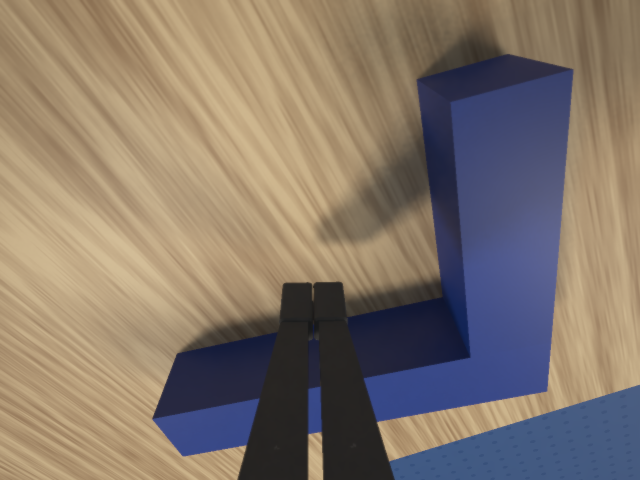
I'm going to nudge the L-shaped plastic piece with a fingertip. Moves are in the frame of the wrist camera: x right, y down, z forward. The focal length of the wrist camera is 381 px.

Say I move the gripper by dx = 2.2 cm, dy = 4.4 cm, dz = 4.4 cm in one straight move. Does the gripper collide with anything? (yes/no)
yes

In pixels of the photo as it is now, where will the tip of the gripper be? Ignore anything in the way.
[369, 384]

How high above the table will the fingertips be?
0.4 cm
